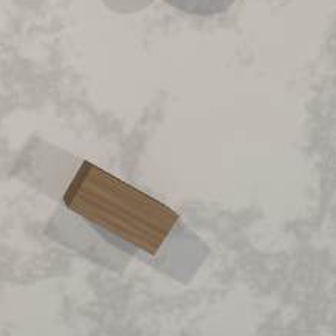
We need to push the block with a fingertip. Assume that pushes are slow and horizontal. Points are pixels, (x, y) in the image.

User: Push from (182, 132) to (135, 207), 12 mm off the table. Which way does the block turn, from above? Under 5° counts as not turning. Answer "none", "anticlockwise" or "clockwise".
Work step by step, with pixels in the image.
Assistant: In the image, it goes mostly down.
The center of mass is at (118, 206).
The push's line passes right of the center of mass.
Pushing down, right of the center of mass, turns it clockwise.
Answer: clockwise
